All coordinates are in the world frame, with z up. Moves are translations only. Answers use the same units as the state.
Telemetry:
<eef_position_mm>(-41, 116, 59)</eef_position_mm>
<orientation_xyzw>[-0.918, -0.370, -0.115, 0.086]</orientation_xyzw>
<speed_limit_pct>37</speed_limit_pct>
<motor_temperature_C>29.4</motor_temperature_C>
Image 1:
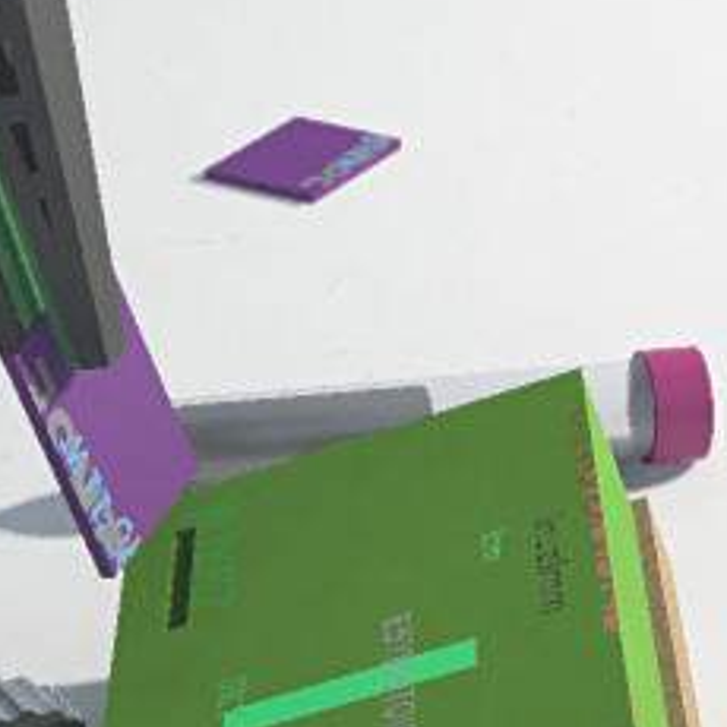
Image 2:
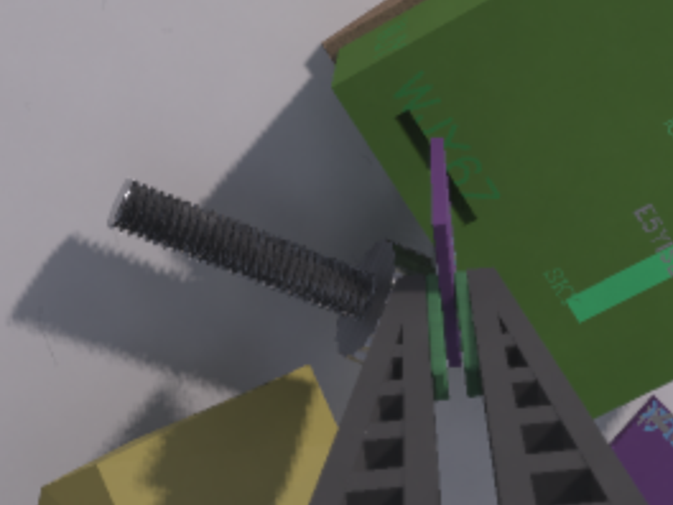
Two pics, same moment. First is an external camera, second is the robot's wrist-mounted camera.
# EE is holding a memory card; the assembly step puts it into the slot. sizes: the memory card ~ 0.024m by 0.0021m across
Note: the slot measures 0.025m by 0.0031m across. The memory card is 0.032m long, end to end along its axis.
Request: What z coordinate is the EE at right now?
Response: 59

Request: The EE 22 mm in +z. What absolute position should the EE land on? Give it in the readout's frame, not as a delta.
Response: (-41, 116, 81)

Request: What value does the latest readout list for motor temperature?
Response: 29.4 C
